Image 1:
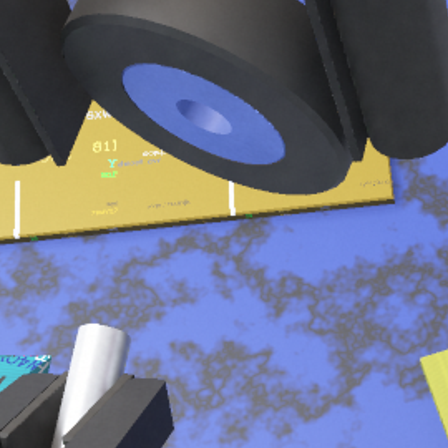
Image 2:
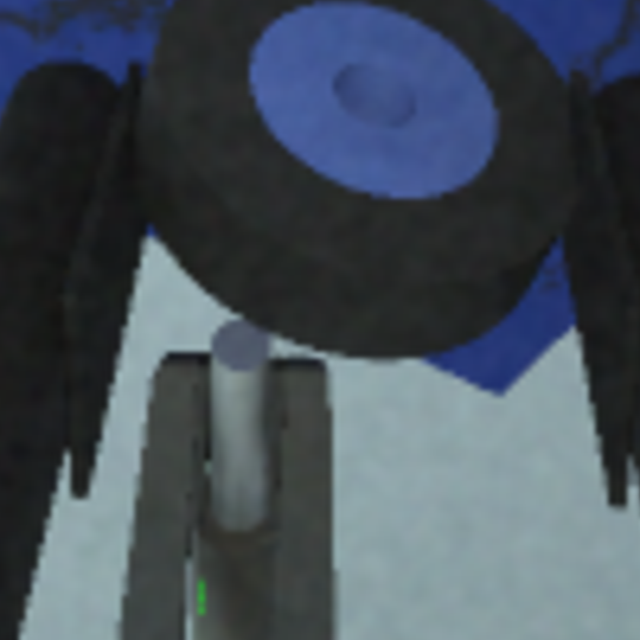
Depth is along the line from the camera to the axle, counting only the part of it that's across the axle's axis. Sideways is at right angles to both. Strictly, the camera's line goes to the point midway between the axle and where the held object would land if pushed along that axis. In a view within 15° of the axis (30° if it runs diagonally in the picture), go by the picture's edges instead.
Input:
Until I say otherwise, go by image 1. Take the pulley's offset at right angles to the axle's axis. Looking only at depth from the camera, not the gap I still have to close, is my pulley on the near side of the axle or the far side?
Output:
It's on the near side.
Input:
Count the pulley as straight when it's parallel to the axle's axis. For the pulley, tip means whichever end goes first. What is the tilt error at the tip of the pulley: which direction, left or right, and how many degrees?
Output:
Left, 12°
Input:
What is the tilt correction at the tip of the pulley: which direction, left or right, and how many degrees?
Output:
Right, 12°
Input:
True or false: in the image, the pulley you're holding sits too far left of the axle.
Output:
False
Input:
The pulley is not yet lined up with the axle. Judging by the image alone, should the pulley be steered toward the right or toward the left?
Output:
Toward the left
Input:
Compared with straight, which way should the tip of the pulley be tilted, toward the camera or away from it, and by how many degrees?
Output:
Toward the camera, 7°
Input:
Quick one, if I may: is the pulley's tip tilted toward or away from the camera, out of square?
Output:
Away
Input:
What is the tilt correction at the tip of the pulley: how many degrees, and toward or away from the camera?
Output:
7° toward the camera
